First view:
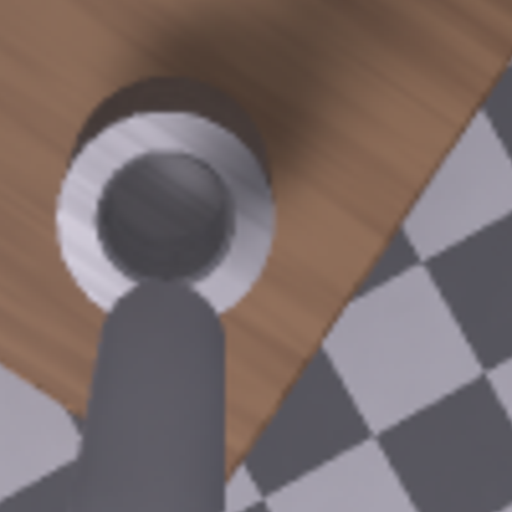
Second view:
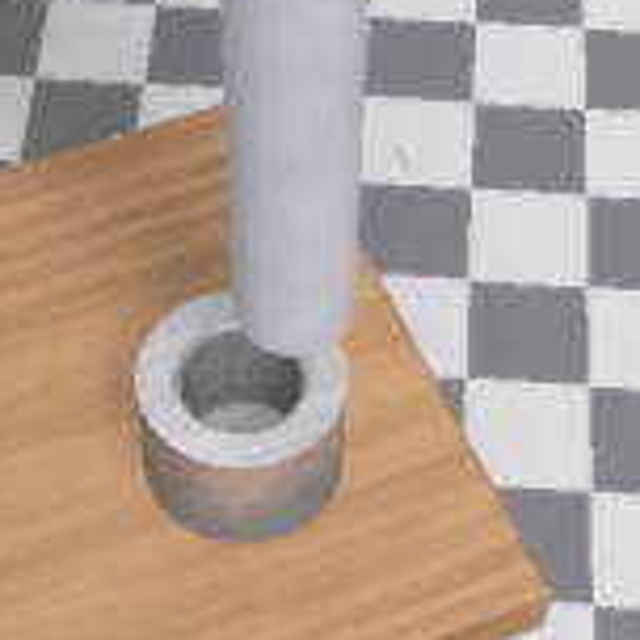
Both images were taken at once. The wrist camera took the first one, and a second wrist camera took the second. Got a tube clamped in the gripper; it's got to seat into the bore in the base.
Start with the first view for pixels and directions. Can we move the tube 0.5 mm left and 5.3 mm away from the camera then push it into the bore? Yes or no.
No. That move goes the wrong way. Move the tube 0.5 mm left and 5.3 mm toward the camera. Then push it straight in.

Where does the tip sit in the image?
[162, 343]

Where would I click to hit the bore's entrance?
[165, 220]

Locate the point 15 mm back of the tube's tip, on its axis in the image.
[155, 418]

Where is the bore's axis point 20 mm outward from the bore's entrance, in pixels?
[159, 299]

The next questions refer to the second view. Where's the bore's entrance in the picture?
[241, 376]

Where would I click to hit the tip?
[294, 304]

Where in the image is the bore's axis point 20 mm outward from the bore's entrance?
[238, 235]

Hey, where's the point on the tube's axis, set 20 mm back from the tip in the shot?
[294, 143]

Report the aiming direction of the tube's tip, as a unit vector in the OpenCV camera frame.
[0.02, 0.57, 0.82]

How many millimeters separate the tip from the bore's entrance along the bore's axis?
14.6 mm

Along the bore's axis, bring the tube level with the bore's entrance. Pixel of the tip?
[292, 403]

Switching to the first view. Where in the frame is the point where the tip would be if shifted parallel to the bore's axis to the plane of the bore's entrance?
[167, 281]
